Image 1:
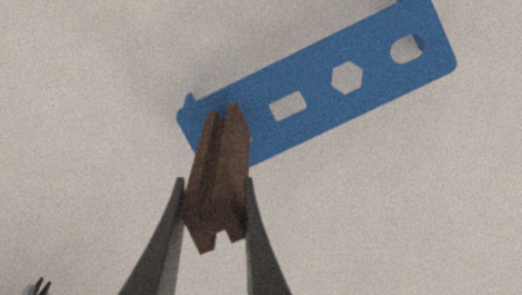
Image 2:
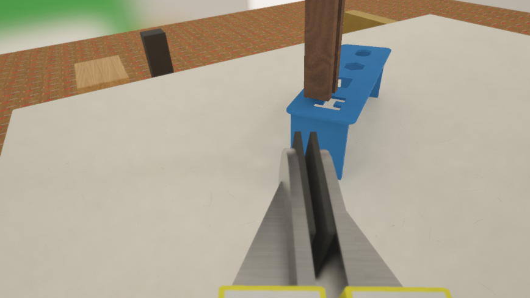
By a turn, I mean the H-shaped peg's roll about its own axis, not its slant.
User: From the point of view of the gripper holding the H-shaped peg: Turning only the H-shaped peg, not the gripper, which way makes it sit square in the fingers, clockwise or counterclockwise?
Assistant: clockwise
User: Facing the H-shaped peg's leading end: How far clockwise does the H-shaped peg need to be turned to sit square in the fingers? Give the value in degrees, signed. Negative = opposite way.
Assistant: -23
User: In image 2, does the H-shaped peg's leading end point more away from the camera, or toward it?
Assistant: away
